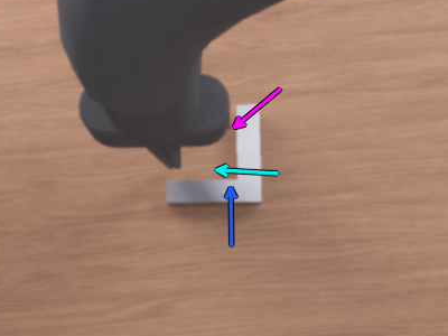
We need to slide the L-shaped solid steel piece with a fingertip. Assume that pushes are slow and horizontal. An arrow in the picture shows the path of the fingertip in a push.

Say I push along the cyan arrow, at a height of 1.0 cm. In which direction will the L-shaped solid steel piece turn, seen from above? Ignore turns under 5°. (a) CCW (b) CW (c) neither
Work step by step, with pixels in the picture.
The push goes from (277, 173) to (217, 169).
In the picture, it goes mostly left.
The center of mass is at (229, 171).
The push's line passes through the center of mass.
Pushing left, through the center of mass, slides it with almost no turn.
Answer: c
